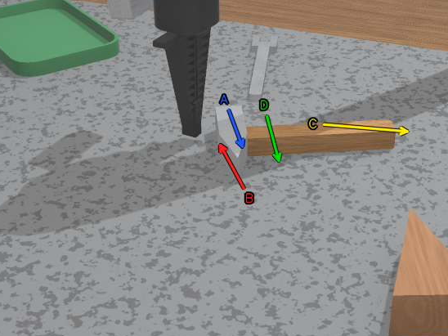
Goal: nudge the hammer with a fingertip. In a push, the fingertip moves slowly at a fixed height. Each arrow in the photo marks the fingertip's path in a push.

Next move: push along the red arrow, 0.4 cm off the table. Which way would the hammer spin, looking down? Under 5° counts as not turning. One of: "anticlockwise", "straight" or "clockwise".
clockwise
